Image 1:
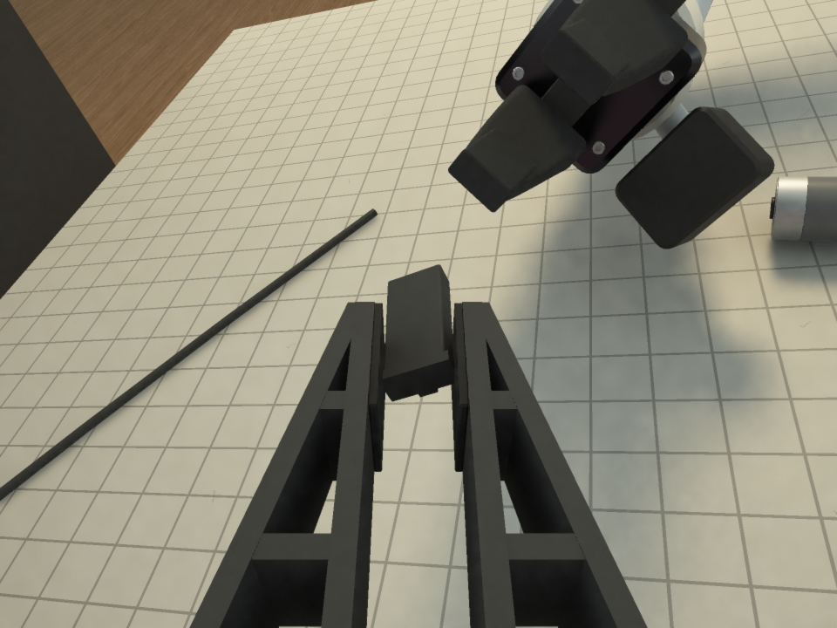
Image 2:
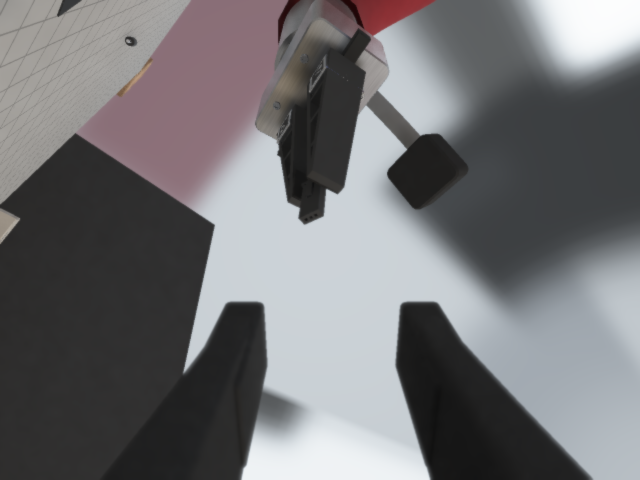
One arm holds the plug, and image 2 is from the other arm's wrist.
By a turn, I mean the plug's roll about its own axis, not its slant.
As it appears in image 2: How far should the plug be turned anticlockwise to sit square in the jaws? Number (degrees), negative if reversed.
23

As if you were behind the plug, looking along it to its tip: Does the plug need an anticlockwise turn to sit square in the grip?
No

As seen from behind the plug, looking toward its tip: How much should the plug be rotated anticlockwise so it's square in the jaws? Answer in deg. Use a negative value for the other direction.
-23
